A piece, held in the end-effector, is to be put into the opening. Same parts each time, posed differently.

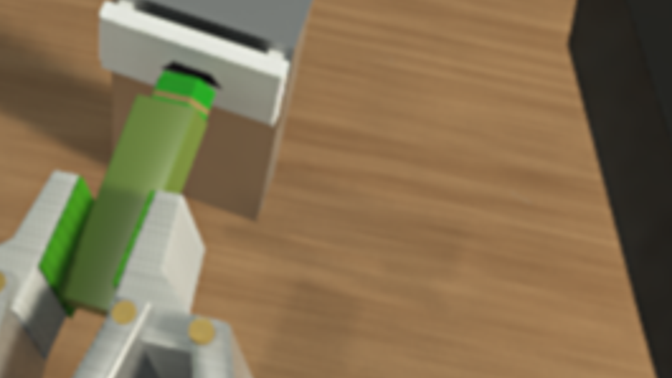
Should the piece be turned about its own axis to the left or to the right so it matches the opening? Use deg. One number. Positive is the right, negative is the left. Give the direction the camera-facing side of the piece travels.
17

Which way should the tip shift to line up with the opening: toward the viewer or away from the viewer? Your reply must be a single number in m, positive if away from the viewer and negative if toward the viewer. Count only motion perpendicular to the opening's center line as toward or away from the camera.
0.003

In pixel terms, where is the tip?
x=183, y=79

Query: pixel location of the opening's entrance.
x=191, y=73

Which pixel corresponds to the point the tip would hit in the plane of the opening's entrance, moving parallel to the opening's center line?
x=189, y=65

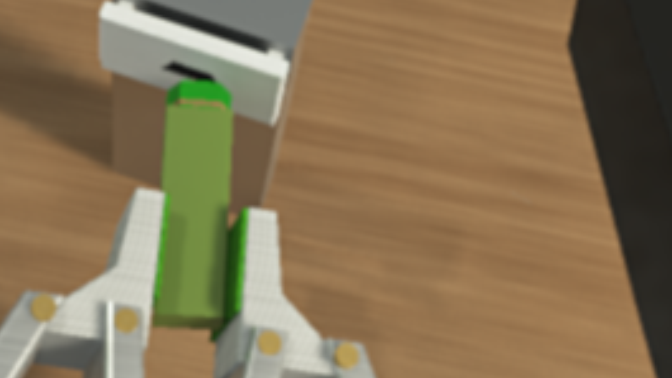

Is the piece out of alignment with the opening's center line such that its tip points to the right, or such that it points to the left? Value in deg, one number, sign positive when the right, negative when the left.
-17

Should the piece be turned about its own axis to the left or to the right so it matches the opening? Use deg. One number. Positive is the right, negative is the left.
0

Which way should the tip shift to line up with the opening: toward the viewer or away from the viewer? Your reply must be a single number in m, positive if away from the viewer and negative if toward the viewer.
0.001

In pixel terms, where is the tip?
x=200, y=86

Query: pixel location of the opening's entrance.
x=191, y=73

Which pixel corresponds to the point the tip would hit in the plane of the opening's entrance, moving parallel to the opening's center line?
x=204, y=76

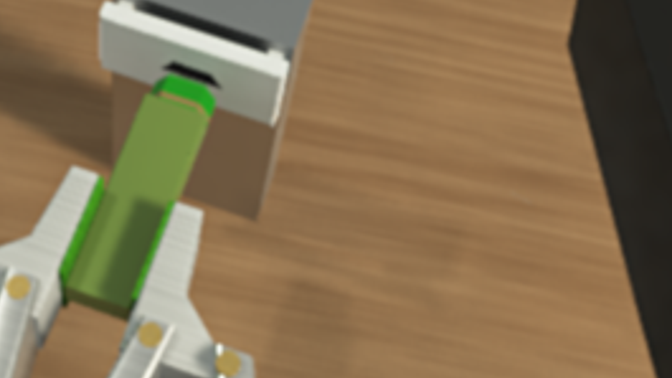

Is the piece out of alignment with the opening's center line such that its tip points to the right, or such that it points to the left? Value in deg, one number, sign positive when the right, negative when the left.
0

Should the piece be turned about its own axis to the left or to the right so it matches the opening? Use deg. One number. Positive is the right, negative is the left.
0

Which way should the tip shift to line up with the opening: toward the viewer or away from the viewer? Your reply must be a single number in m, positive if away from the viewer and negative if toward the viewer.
0.000

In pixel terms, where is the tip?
x=187, y=84

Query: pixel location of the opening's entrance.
x=191, y=73

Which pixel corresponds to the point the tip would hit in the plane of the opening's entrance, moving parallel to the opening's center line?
x=191, y=73

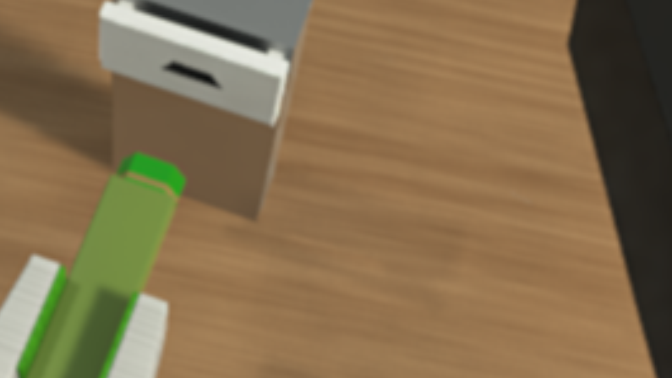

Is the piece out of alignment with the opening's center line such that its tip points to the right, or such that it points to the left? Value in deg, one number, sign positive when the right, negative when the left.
0

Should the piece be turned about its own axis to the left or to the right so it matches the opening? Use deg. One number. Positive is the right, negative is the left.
0

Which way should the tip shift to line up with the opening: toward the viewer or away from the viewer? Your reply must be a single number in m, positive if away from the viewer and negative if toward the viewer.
0.000

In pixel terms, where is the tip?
x=155, y=163

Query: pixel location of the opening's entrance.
x=191, y=73

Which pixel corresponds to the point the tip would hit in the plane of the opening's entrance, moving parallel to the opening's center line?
x=191, y=73

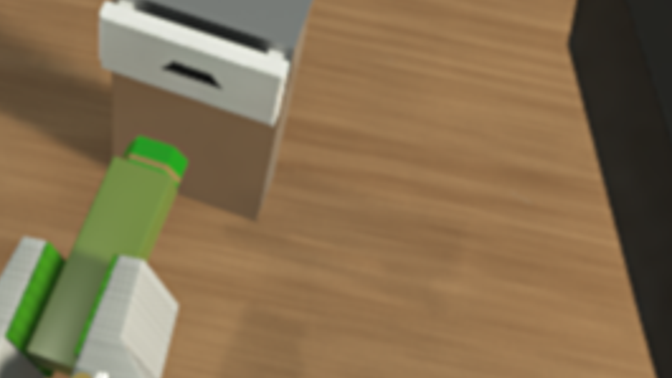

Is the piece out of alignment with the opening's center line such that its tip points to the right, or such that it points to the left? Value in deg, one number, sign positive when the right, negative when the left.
1

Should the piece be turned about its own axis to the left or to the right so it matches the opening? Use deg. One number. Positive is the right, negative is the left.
7

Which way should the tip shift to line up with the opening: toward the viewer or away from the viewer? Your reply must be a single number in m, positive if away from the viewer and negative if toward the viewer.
-0.011

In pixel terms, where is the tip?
x=158, y=145

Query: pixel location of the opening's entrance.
x=191, y=73

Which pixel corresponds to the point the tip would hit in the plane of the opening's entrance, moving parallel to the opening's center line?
x=179, y=93

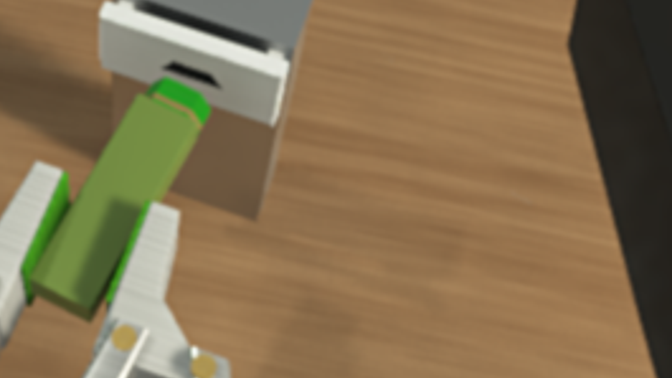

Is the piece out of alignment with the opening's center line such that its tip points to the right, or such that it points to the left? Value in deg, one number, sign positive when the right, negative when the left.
7

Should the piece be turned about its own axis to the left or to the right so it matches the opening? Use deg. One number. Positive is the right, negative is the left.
0

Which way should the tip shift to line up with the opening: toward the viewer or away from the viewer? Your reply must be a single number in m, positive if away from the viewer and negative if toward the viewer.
0.005

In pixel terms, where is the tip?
x=183, y=89

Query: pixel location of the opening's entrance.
x=191, y=73

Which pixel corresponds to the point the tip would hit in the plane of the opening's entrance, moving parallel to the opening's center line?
x=194, y=62

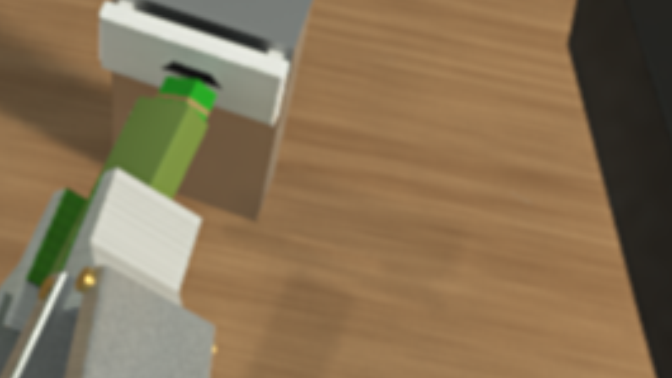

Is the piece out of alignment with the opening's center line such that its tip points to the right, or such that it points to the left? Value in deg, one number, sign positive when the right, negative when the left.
4

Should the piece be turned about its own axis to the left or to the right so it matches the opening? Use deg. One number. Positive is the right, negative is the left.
30

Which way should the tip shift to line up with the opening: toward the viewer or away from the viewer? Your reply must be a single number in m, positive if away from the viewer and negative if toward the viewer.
-0.002

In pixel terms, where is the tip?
x=186, y=83

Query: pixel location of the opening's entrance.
x=191, y=73

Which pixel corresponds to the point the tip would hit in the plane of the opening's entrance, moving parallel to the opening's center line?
x=189, y=76
